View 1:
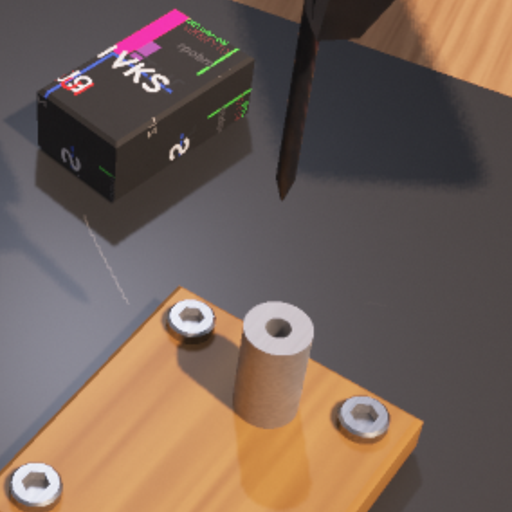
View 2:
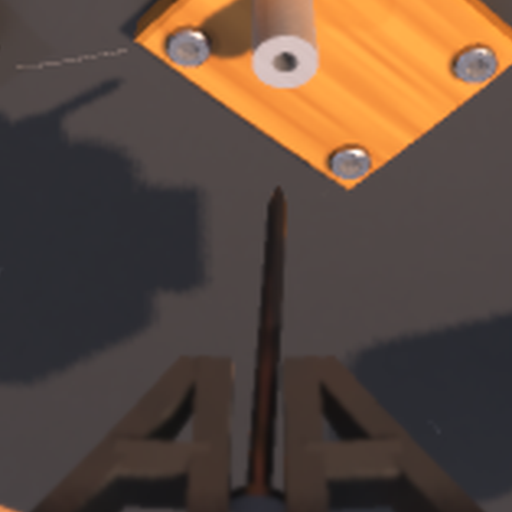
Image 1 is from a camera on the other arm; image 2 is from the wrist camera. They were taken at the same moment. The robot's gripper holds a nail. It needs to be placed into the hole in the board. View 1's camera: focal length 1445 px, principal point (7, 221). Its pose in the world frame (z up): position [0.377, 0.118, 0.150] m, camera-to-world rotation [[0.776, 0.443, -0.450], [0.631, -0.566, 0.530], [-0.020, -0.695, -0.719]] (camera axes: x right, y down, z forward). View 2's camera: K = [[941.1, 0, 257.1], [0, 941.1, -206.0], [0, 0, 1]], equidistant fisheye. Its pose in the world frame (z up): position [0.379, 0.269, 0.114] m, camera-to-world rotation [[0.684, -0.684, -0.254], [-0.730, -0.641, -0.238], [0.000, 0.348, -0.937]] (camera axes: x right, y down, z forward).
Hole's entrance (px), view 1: (278, 328)
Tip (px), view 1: (281, 200)
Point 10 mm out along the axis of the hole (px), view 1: (288, 270)
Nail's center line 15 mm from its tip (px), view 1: (300, 87)
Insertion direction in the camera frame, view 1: [0.02, 0.70, 0.72]
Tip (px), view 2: (278, 186)
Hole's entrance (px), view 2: (285, 62)
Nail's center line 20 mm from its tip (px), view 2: (269, 332)
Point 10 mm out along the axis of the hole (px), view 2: (287, 114)
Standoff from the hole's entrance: 20 mm
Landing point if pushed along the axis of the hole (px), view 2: (275, 73)
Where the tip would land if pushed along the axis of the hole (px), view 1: (261, 321)

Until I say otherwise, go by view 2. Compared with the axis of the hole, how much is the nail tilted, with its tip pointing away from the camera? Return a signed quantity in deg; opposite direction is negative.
1.2

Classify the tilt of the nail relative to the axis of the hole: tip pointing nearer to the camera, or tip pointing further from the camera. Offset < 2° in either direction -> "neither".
neither

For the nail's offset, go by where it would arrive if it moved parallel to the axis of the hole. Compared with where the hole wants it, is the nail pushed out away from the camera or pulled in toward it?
Pushed out

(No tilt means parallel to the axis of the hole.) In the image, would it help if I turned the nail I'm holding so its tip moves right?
No

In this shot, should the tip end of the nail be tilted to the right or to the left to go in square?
It should be tilted to the left.
